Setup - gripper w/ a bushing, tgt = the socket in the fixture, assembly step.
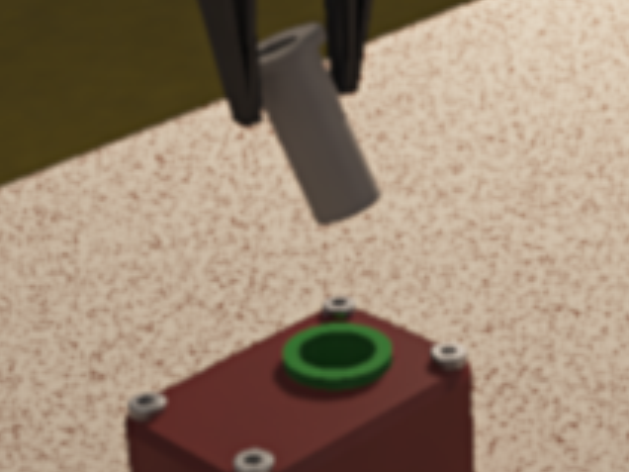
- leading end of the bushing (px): (348, 207)
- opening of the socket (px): (337, 350)
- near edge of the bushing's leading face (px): (348, 219)
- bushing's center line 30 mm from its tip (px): (281, 58)
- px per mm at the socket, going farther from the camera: 2.7
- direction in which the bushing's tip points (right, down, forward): [0.41, 0.88, 0.24]
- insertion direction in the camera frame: [0.07, 0.92, 0.38]
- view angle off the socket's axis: 60 deg
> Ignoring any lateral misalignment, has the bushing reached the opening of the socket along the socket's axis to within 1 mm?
no
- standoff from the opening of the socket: 29.2 mm
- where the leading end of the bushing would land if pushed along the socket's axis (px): (356, 349)
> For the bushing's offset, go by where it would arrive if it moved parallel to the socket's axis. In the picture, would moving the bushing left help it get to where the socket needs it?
Yes
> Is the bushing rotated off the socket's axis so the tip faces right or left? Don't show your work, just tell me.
right
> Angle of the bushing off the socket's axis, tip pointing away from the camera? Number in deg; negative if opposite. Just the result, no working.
-7
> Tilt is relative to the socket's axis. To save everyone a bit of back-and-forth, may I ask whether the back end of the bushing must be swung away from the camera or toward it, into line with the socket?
Toward
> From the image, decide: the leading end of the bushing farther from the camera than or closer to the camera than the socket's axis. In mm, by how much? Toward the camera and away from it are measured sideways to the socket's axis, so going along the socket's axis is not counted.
closer, 0.2 mm
